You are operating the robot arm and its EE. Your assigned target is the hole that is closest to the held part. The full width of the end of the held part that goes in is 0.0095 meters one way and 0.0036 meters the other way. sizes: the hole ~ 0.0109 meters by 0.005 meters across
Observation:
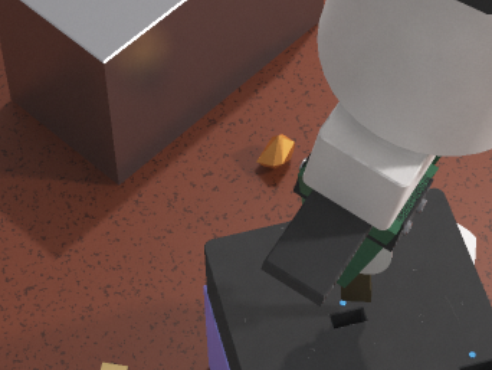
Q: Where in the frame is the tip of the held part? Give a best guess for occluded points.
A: [356, 296]
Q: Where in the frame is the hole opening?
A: [348, 317]
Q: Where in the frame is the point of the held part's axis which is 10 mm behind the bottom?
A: [355, 280]
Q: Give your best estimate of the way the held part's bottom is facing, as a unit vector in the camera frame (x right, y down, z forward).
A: [0.07, 0.63, 0.78]
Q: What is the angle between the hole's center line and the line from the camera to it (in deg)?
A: 32°
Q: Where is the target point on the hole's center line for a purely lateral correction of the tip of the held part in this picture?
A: [348, 305]
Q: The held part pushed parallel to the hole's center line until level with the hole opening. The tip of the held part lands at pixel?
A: [356, 309]
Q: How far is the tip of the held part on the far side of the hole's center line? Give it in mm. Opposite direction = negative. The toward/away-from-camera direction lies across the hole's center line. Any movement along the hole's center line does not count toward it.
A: +3.3
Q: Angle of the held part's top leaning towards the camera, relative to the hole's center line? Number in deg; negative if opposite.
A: +3
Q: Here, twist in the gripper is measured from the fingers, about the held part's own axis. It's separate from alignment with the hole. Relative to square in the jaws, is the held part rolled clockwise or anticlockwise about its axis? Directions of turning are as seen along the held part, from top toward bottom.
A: anticlockwise
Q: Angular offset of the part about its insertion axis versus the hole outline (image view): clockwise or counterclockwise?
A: clockwise
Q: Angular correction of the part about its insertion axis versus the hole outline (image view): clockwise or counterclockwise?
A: counterclockwise
